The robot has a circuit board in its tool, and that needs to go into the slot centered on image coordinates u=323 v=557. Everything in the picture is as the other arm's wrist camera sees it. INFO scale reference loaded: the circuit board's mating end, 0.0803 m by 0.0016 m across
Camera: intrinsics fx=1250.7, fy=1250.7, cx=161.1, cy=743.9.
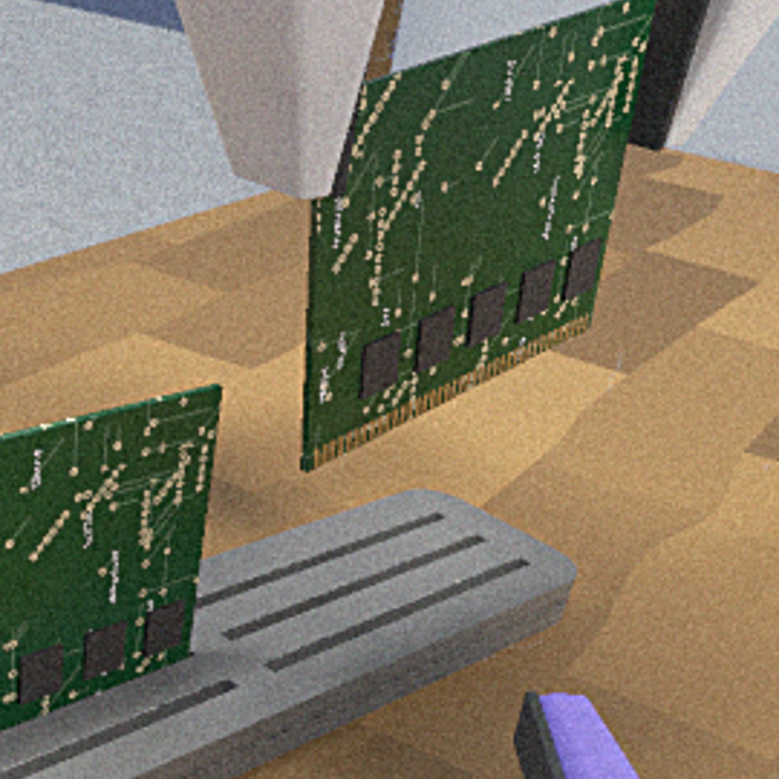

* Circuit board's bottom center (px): (455, 394)
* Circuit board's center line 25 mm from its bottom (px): (472, 263)
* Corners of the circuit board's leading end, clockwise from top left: (307, 466), (577, 329), (584, 332), (314, 470)
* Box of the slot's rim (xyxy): [179, 511, 447, 611]
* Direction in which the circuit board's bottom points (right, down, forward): [0.04, 0.73, 0.68]
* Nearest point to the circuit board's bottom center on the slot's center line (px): (364, 350)
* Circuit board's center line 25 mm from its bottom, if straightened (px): (489, 259)
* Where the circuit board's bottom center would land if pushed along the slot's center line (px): (403, 607)
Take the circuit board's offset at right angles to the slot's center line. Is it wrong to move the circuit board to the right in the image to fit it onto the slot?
Yes
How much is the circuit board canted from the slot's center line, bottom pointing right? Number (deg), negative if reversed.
+6
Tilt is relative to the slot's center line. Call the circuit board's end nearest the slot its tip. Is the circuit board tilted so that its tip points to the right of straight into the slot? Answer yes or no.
yes
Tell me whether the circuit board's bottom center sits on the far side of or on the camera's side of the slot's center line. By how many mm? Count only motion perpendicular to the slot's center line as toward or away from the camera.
Camera's side, 15.0 mm
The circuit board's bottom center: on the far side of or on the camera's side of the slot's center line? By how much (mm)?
Camera's side, 15.0 mm
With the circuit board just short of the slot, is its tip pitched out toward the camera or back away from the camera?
Back away from the camera
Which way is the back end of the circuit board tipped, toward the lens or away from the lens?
Toward the lens
